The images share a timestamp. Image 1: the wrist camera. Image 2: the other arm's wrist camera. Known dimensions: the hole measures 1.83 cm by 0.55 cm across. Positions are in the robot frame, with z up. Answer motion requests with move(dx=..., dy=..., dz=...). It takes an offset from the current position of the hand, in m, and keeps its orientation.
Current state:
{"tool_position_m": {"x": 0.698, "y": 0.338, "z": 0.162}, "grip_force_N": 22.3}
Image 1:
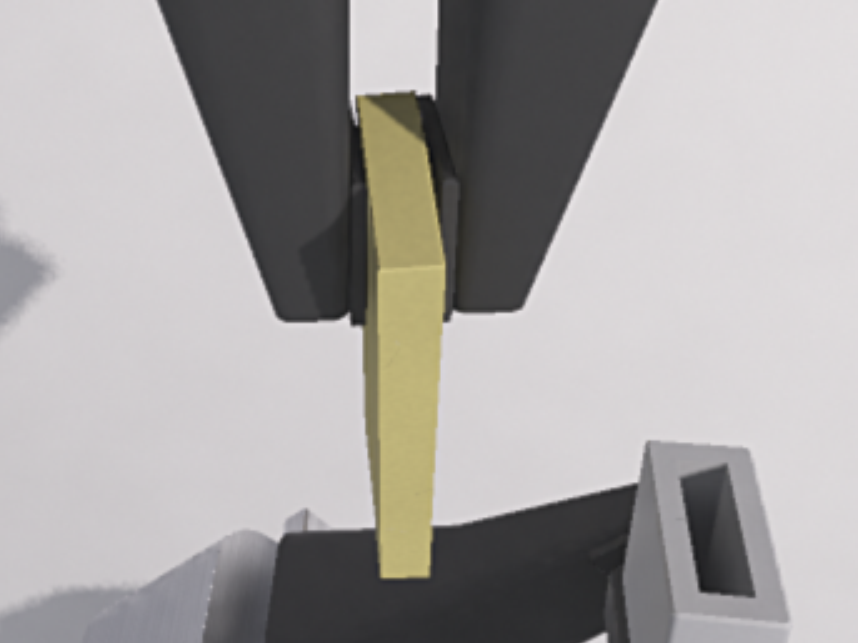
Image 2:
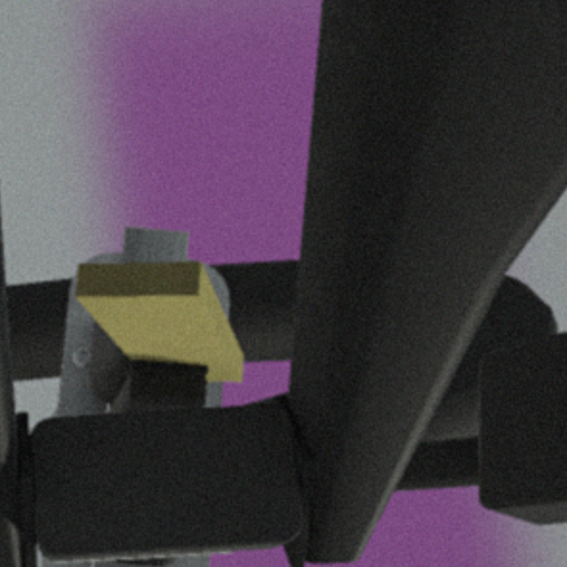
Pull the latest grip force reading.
22.3 N
